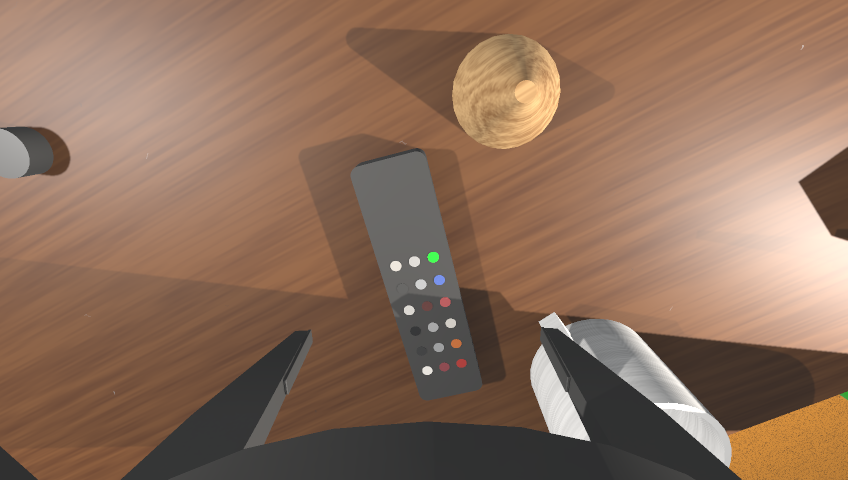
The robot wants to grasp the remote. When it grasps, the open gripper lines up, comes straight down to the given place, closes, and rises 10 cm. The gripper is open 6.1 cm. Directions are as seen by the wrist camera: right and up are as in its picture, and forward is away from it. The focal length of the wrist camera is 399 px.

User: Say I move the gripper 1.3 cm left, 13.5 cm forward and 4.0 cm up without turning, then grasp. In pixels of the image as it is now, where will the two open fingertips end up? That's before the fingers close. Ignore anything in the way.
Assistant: [353, 216] and [454, 215]

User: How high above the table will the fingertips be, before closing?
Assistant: 1.5 cm

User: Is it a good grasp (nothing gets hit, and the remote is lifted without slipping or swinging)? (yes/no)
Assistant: yes
